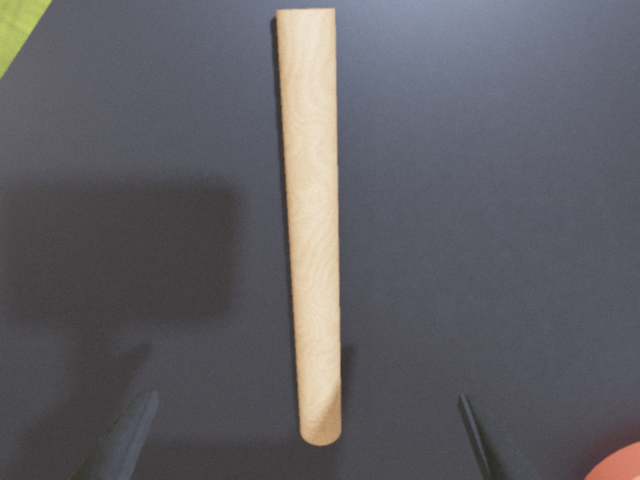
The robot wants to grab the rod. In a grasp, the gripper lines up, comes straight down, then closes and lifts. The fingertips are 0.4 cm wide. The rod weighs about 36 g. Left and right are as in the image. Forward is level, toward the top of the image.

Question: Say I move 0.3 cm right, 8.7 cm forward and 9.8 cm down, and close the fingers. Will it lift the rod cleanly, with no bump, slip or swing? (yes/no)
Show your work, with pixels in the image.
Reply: Open fingertips: (210, 10) and (425, 14)
Their height above the table: 0.3 cm
Way in: clear.
The fingers overlap it by 1.7 cm from their tips.
Width at the pads: 1.9 cm
Once gripped, the pads press on it head-on.
Weight: about 36 g
Center of mass: (314, 258), 9.4 cm horizontally from the middle of where it's gripped
The pads can hold that.
Answer: yes

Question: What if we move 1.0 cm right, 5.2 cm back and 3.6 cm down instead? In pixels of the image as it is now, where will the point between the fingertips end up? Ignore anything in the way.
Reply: (338, 440)

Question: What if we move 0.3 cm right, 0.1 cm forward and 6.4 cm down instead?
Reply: (319, 272)

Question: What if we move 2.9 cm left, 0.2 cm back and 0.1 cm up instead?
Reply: (194, 409)
